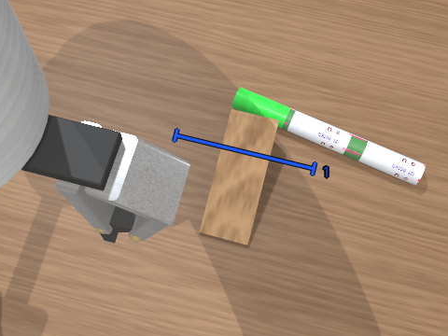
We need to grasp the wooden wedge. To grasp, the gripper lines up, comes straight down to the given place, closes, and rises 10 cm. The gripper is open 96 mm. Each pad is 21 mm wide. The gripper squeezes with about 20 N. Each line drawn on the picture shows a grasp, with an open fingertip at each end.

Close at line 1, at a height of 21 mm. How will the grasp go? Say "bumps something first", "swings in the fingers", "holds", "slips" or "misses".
holds
